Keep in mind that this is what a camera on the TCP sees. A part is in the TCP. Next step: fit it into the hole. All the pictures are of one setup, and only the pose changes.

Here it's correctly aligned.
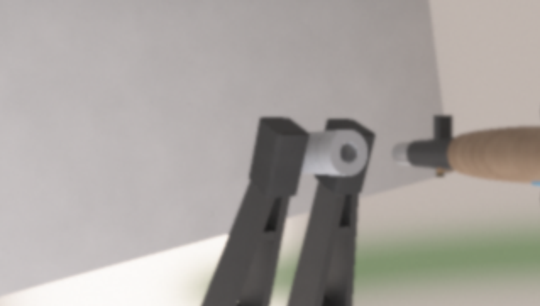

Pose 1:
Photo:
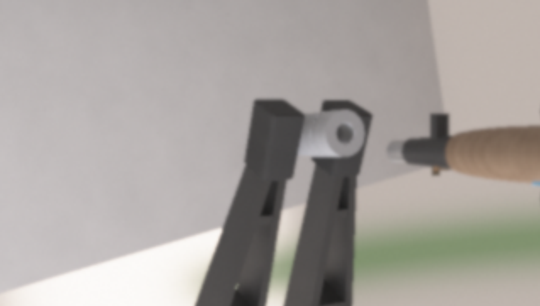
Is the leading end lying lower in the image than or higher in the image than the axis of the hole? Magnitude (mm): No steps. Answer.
lower, 4.2 mm
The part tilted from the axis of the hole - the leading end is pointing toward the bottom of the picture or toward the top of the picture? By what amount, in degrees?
up, 1°
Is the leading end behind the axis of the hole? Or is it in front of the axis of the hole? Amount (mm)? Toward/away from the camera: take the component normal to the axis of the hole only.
behind, 0.9 mm
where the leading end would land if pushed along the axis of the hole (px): (348, 150)
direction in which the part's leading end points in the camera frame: [-0.50, -0.01, 0.87]
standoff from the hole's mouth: 17.3 mm

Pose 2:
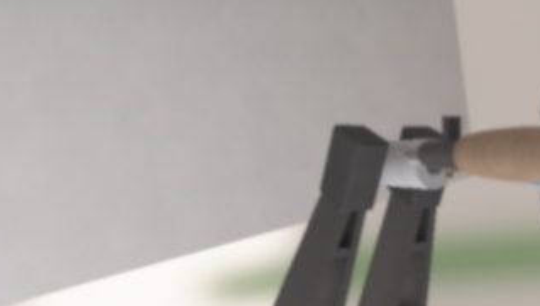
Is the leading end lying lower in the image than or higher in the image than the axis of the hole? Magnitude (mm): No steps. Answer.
higher, 2.2 mm
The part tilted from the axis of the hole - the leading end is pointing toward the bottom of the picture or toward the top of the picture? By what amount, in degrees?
0°
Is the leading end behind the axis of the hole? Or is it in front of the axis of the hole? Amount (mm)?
in front, 6.3 mm
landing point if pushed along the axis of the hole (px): (412, 153)
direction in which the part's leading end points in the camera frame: [-0.37, 0.00, 0.93]
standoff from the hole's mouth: 0.3 mm

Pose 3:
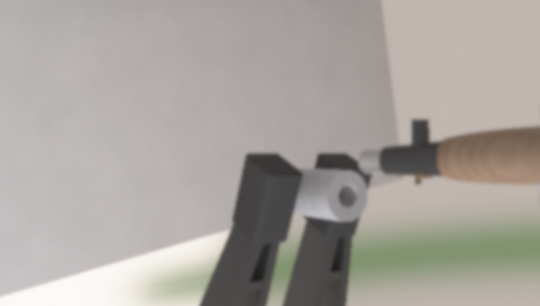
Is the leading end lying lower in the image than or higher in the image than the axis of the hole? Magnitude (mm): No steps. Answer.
higher, 7.5 mm
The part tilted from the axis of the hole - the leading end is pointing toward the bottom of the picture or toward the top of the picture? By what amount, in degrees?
down, 3°
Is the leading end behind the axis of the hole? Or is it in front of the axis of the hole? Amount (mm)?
in front, 2.8 mm
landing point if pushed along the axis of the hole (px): (339, 160)
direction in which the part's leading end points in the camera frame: [-0.71, 0.04, 0.70]
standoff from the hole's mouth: 8.3 mm

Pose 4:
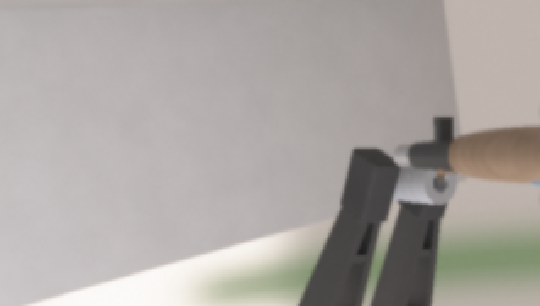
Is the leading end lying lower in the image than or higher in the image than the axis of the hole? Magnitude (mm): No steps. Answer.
higher, 6.2 mm
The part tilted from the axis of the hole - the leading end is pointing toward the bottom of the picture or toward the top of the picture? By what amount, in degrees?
0°
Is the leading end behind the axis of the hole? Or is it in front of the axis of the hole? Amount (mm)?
in front, 28.6 mm
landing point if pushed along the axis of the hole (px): (351, 155)
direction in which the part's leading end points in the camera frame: [-0.45, 0.01, 0.89]
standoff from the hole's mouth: 19.2 mm

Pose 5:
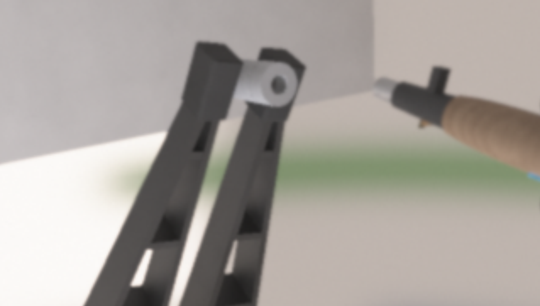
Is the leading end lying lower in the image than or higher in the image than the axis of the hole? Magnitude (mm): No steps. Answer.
higher, 2.6 mm
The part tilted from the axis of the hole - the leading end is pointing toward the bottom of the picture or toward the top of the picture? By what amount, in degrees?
up, 10°
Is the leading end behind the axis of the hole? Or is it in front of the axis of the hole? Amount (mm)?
in front, 1.7 mm
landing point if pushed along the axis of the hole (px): (275, 73)
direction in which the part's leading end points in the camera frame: [-0.62, -0.34, 0.71]
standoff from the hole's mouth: 38.3 mm

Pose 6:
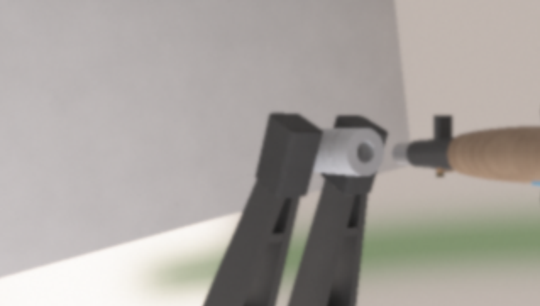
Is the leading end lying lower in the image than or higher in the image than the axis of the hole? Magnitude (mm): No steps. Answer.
0.0 mm
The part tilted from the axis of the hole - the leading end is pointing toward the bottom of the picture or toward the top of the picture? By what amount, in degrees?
down, 1°
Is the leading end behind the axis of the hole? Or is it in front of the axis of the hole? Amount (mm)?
0.0 mm
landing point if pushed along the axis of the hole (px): (365, 152)
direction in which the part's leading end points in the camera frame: [-0.46, 0.00, 0.89]
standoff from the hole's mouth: 11.6 mm

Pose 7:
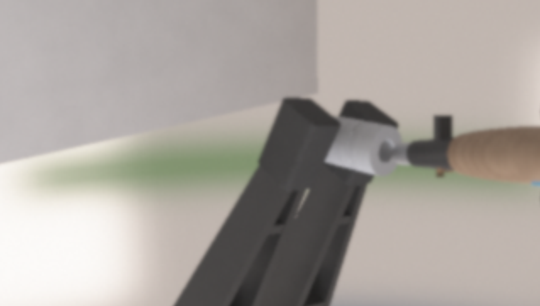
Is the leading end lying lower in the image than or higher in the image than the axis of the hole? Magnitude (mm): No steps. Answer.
higher, 0.2 mm
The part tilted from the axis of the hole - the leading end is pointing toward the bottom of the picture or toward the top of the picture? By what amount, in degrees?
down, 8°
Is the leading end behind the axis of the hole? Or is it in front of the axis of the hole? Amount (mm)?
behind, 1.1 mm
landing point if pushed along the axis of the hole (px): (389, 151)
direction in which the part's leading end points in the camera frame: [-0.46, 0.00, 0.89]
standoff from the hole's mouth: 2.9 mm
